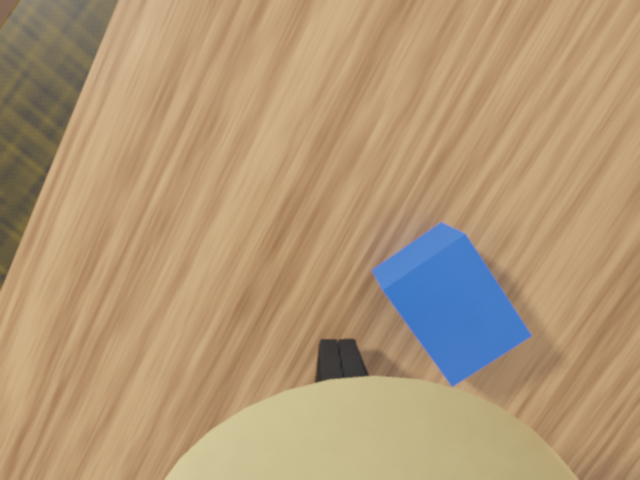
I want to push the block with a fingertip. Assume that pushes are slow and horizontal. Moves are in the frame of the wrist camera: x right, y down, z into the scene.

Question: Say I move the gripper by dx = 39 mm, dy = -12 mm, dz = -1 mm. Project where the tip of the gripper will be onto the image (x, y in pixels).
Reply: (450, 335)

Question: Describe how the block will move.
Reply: It slides, and turns counterclockwise by about 40° (seen from above).

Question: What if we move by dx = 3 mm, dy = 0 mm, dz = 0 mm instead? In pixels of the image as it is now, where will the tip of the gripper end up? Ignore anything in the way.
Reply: (344, 368)

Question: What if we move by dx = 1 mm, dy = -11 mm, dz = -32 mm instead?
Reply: (344, 364)
